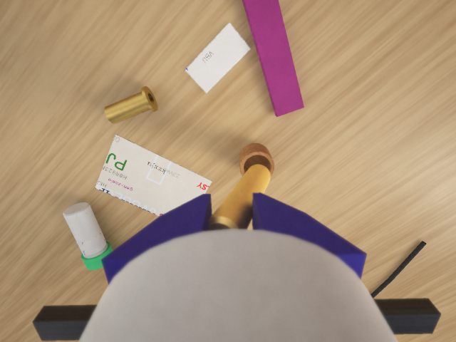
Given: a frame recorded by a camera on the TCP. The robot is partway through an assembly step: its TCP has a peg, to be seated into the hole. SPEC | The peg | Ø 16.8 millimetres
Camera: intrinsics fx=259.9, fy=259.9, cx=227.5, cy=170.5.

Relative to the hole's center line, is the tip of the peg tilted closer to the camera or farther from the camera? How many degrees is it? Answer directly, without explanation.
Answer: farther, 10°
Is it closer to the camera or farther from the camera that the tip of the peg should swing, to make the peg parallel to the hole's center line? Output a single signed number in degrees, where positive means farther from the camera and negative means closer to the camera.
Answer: -10
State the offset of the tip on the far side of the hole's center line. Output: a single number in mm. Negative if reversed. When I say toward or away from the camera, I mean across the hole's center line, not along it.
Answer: -0.1
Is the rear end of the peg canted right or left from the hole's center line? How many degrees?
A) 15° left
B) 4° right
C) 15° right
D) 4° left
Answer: A
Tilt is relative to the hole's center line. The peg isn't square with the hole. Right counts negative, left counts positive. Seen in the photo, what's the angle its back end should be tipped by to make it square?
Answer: -15°
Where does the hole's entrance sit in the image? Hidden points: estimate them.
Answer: (257, 167)
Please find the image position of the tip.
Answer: (259, 175)
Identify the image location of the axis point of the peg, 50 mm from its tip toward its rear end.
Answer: (240, 204)
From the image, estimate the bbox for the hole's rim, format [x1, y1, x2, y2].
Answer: [243, 155, 270, 180]
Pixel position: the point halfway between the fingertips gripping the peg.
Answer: (232, 208)
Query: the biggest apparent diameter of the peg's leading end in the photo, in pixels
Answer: 18 px
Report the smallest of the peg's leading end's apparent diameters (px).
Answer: 17 px
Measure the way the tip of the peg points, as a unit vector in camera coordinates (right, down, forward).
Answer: [0.30, -0.30, 0.91]
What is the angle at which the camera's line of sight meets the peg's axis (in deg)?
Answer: 21°
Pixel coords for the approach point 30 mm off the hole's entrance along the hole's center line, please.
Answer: (262, 185)
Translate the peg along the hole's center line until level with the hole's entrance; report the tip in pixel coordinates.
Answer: (257, 167)
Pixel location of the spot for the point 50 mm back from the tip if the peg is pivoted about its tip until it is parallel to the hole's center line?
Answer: (269, 213)
